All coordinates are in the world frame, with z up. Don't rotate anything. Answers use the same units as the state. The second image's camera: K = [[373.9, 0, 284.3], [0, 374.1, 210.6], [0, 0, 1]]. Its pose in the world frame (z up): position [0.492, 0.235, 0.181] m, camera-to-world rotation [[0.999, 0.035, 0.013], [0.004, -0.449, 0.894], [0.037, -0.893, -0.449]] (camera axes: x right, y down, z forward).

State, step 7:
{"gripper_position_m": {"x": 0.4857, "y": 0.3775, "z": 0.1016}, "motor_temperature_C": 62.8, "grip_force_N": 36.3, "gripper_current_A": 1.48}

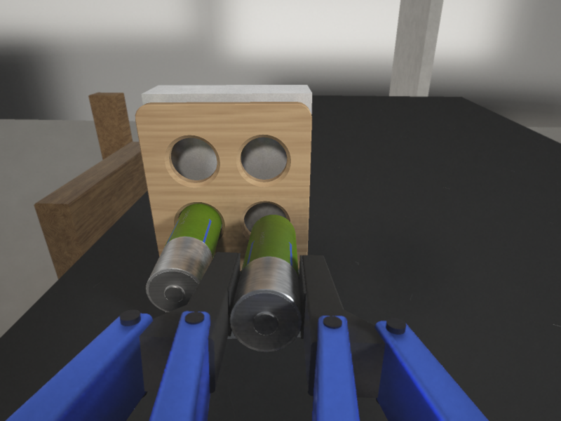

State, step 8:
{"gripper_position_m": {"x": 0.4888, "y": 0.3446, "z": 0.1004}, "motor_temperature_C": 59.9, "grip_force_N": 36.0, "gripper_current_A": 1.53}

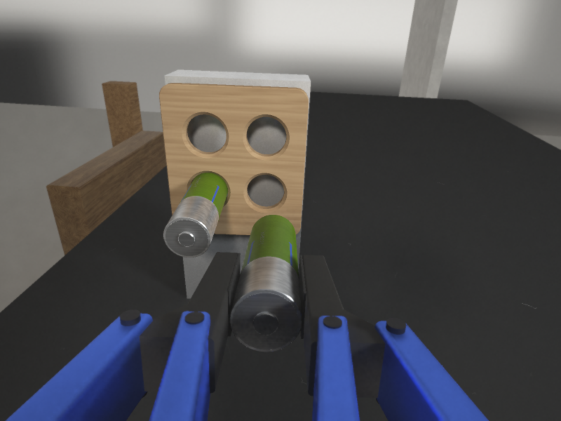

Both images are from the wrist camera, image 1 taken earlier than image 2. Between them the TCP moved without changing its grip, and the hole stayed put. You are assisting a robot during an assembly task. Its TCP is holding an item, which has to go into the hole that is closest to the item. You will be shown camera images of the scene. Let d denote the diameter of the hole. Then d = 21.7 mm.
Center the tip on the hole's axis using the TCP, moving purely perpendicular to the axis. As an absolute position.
{"x": 0.4828, "y": 0.3446, "z": 0.1021}

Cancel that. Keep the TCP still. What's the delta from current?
{"x": 0.0000, "y": 0.0000, "z": 0.0000}
